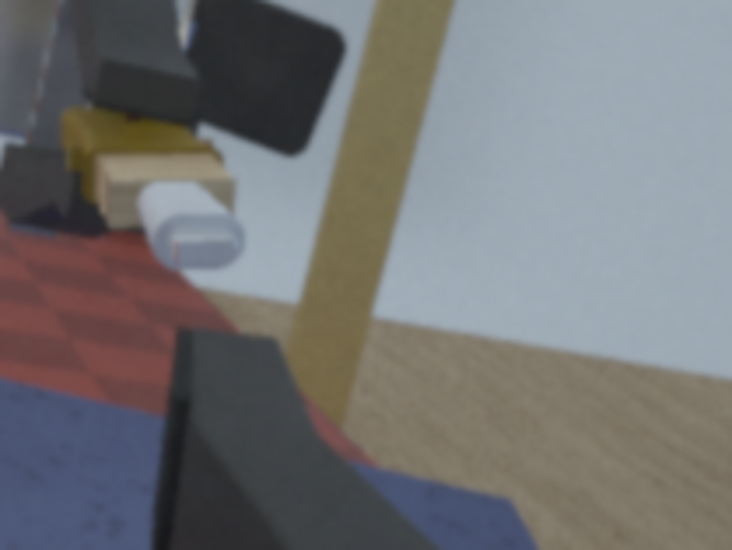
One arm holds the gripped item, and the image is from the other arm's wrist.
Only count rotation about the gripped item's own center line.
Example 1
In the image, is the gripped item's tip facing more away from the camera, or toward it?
toward
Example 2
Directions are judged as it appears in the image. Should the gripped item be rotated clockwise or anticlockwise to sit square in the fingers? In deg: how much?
12 deg clockwise
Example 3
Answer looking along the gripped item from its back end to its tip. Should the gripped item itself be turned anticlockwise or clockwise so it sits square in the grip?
anticlockwise
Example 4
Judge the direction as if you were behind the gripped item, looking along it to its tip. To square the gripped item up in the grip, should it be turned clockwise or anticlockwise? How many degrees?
12 deg anticlockwise
